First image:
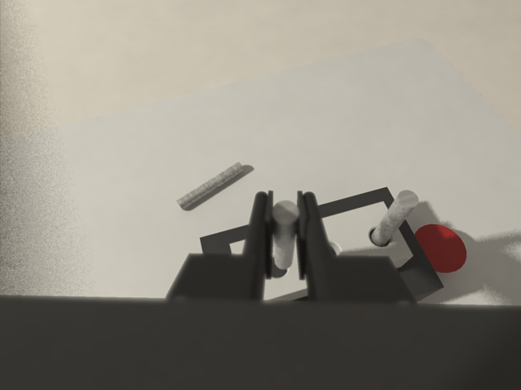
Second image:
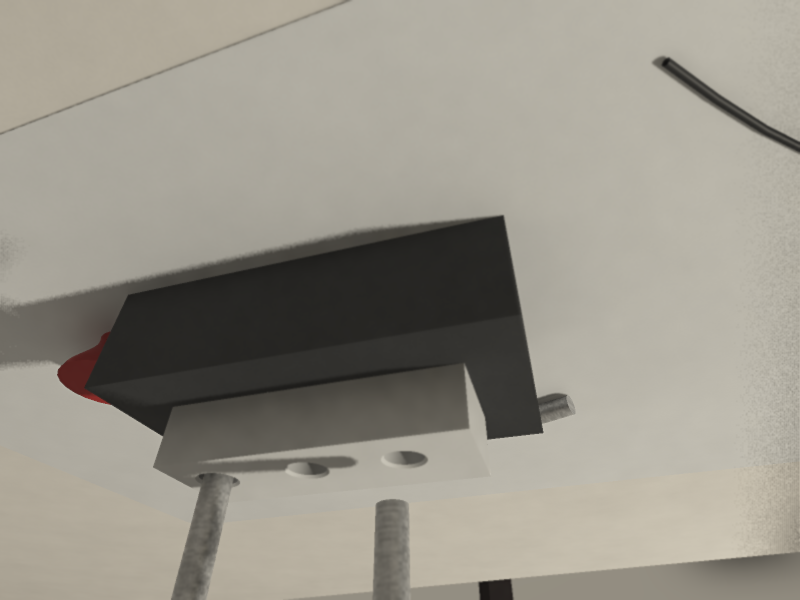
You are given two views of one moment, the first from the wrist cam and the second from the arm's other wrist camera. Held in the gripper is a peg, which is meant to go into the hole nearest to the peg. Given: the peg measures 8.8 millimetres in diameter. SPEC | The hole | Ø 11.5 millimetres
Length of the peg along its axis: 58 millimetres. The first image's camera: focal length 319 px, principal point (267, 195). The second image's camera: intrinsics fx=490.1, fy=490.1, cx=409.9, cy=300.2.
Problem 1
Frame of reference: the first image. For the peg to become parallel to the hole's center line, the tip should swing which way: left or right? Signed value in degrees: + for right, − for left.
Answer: -0.6
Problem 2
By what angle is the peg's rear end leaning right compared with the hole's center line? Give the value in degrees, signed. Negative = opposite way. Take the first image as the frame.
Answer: -0.6
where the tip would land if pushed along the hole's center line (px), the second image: (393, 458)
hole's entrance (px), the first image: (277, 266)
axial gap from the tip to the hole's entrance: 12.4 mm
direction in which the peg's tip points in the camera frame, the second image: [-0.02, -0.74, 0.67]
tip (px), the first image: (283, 260)
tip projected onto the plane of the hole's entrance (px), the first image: (283, 268)
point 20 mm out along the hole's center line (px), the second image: (404, 537)
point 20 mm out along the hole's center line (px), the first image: (277, 253)
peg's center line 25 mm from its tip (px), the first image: (284, 244)
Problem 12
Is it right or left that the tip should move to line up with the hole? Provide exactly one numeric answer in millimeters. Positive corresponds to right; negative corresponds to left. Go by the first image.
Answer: -3.1
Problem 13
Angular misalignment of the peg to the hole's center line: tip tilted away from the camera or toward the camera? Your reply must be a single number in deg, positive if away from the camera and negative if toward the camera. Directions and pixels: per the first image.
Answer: 3.0
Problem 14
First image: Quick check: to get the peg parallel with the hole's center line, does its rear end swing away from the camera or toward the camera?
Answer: away
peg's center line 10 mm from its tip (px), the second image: (392, 546)
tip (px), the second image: (392, 505)
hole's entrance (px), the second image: (404, 460)
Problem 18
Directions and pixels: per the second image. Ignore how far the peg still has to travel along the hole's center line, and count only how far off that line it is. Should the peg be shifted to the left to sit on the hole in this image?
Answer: No
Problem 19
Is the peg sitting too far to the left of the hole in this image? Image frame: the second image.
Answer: Yes
